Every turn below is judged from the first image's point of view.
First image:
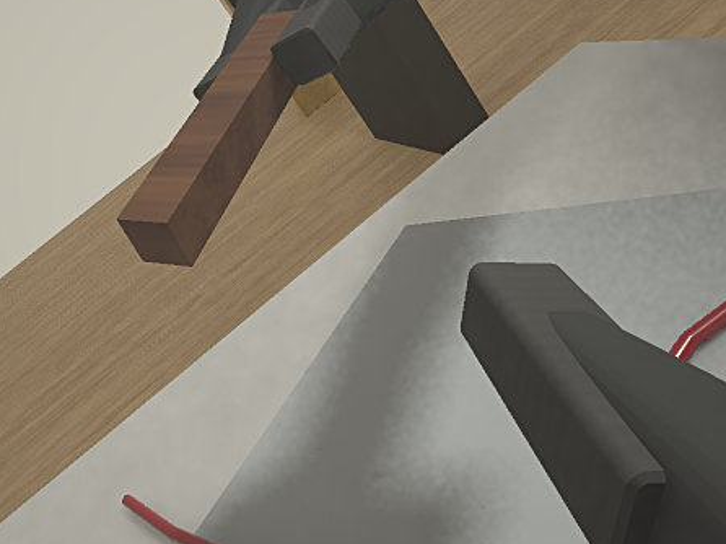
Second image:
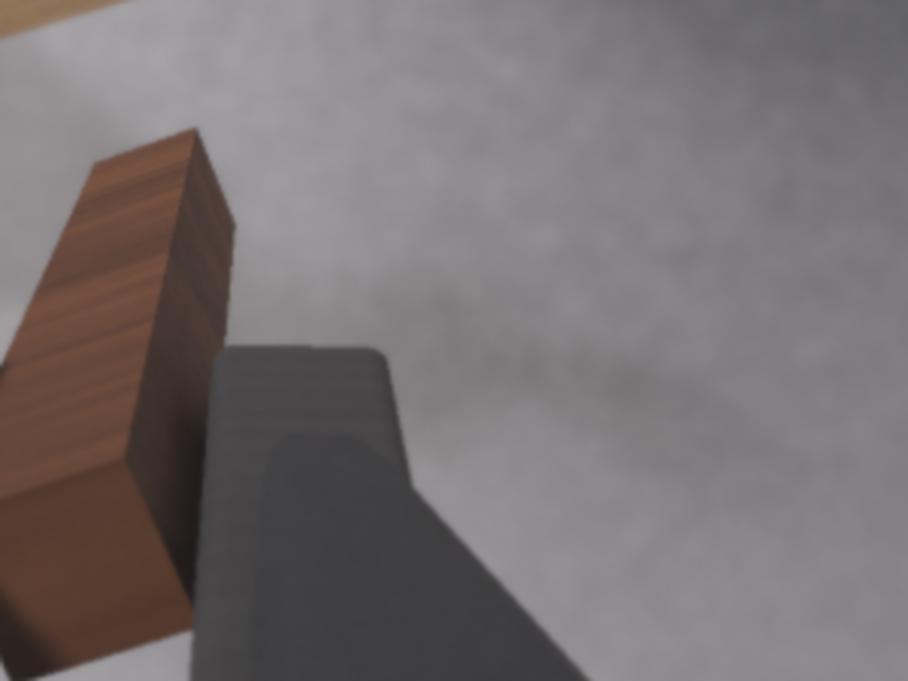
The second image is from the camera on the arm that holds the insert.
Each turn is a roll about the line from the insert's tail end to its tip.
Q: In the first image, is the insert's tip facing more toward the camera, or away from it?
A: toward
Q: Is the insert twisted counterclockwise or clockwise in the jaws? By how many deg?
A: clockwise, 21.7°
